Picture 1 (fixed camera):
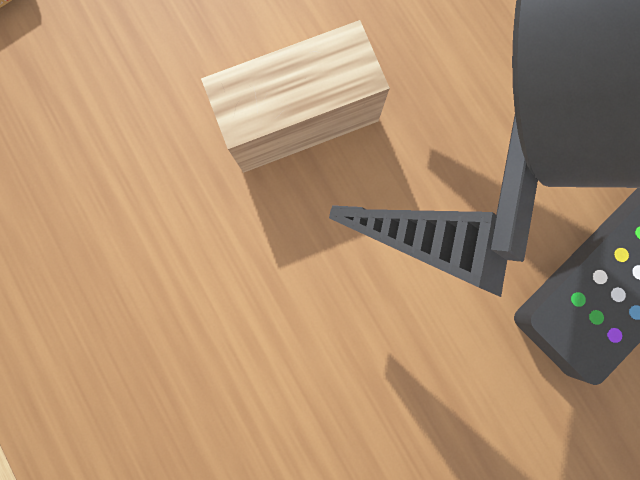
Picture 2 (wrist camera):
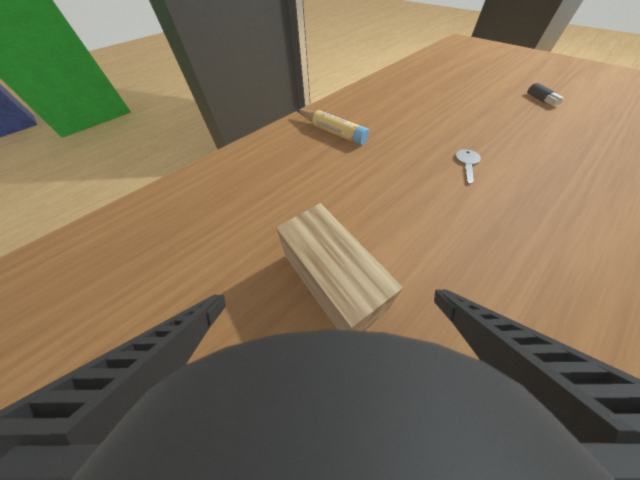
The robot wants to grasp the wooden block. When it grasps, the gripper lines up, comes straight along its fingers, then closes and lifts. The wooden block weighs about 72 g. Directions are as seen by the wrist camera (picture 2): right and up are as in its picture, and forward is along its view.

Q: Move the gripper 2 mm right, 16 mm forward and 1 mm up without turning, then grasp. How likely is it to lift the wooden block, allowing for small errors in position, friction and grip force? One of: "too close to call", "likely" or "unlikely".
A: too close to call

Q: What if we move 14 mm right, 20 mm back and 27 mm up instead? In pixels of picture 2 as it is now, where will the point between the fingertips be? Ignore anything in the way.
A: [364, 245]

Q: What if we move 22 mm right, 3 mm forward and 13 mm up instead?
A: [370, 271]

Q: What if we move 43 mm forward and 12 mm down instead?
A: [326, 299]

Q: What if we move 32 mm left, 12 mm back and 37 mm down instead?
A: [257, 386]

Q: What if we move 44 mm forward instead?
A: [326, 282]

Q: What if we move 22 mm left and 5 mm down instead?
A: [284, 307]
